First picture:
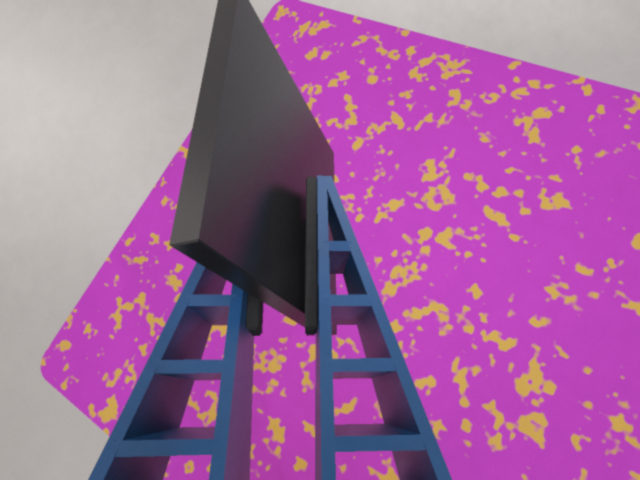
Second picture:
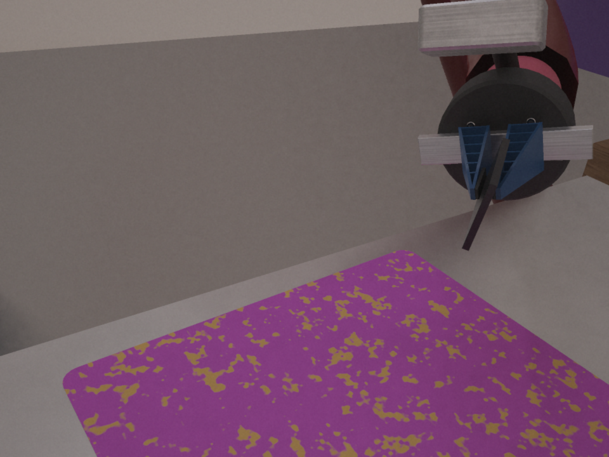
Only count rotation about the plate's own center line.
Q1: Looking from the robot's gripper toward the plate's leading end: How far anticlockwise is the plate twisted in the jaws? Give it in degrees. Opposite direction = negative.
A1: 24
